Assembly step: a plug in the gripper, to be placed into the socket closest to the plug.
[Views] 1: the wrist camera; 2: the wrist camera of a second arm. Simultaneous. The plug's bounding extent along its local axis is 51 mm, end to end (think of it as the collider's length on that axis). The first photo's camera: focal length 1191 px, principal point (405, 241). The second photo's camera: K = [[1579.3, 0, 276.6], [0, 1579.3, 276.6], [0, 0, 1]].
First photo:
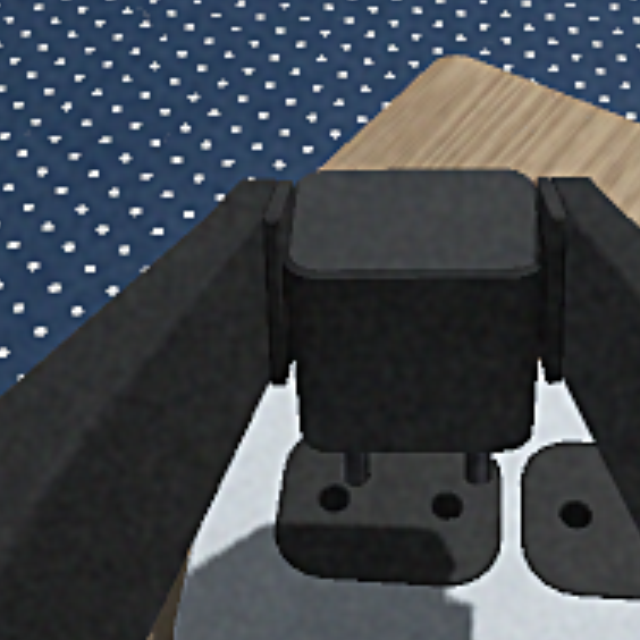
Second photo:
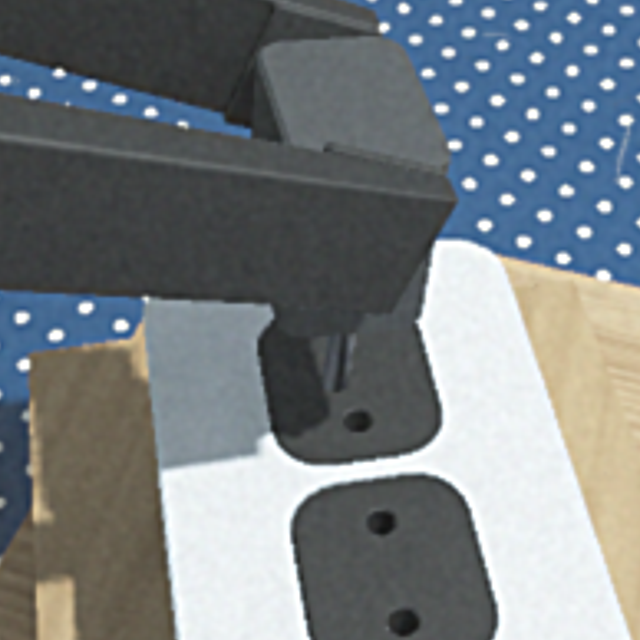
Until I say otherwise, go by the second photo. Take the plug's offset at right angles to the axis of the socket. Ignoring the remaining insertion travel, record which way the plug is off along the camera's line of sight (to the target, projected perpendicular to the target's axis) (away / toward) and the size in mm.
Toward, 5.0 mm
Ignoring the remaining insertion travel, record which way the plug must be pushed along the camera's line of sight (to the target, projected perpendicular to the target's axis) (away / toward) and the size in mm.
Away, 5.0 mm
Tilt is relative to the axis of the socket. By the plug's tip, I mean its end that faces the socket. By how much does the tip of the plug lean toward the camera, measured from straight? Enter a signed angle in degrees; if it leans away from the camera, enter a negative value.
3°
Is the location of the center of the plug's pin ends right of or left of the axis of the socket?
Left
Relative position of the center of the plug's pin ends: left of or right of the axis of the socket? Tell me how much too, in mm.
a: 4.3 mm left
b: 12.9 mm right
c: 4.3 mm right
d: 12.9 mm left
a
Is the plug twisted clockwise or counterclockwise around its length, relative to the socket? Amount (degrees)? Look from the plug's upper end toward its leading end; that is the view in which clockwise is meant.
Counterclockwise, 4°
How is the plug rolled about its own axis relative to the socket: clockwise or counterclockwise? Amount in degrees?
Counterclockwise, 4°
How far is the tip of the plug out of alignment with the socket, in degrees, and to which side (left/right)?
6 degrees, left
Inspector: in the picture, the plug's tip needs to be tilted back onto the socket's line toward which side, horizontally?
Right
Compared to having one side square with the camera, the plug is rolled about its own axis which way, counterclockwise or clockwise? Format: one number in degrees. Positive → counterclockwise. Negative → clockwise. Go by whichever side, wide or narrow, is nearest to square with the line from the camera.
17
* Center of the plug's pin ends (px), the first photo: (417, 477)
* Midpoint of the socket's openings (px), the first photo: (390, 502)
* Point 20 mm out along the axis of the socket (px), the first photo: (392, 430)
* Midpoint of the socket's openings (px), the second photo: (348, 379)
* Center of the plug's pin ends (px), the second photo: (322, 344)
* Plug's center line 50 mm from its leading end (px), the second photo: (350, 102)
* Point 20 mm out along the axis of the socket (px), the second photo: (346, 301)
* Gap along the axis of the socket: 15.0 mm
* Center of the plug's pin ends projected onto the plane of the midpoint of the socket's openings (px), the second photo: (324, 401)
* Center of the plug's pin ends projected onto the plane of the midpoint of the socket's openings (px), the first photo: (414, 529)
